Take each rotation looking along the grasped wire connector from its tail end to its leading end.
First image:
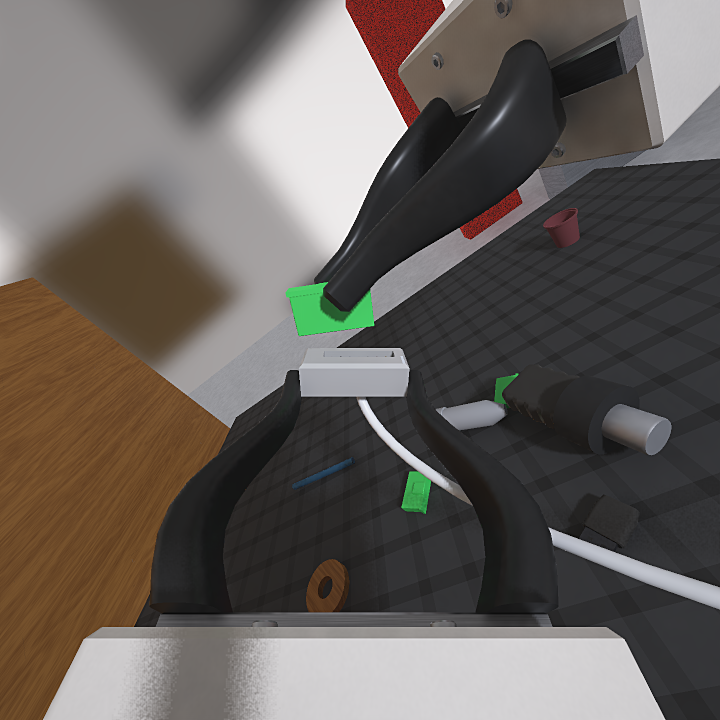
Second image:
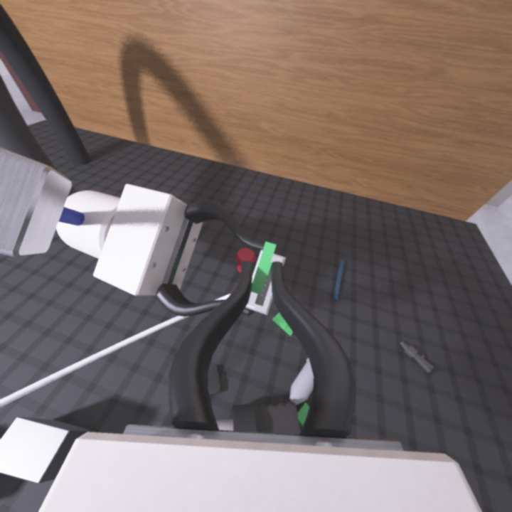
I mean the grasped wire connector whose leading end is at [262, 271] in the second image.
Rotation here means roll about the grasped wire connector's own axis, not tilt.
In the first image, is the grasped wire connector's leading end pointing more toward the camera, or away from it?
Away
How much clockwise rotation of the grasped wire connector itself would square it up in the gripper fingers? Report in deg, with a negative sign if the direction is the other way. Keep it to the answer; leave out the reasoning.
-17
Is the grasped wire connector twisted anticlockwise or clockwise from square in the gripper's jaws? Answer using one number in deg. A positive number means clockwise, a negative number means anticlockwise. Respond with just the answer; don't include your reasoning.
17
